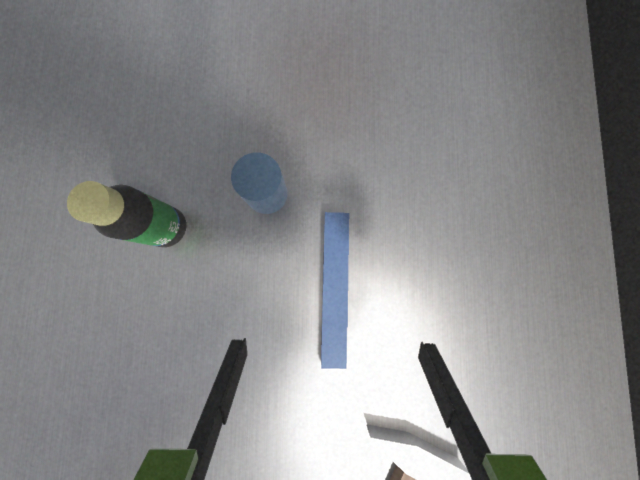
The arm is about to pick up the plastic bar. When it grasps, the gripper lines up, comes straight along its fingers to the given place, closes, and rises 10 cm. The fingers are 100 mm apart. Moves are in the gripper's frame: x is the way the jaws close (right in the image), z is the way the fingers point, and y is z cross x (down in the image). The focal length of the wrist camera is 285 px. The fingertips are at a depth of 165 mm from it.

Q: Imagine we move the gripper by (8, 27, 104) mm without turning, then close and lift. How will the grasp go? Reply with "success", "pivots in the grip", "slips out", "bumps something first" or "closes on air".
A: success

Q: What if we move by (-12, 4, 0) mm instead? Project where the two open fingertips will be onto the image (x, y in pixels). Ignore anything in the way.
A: (227, 351) and (398, 354)

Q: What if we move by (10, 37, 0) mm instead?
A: (266, 391) and (425, 394)

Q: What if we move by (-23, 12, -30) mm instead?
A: (187, 408) and (387, 411)

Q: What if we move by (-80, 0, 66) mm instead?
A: (165, 283) and (291, 286)

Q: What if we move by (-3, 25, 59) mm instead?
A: (262, 316) and (387, 318)

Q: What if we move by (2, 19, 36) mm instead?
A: (263, 329) and (401, 332)

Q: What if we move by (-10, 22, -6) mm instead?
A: (229, 382) and (398, 385)

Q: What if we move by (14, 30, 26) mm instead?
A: (278, 353) and (419, 355)
